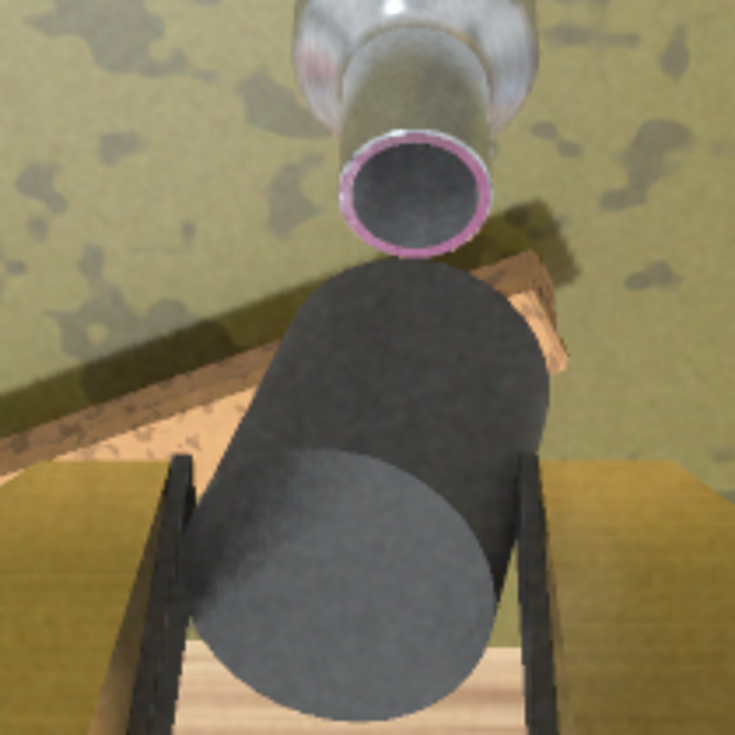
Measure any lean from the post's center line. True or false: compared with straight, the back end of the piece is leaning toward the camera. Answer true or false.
true
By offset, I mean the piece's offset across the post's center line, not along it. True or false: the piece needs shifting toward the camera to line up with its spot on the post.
False
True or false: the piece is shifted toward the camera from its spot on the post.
True
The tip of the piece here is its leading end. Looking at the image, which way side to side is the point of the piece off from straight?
Right
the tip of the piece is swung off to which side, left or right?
right
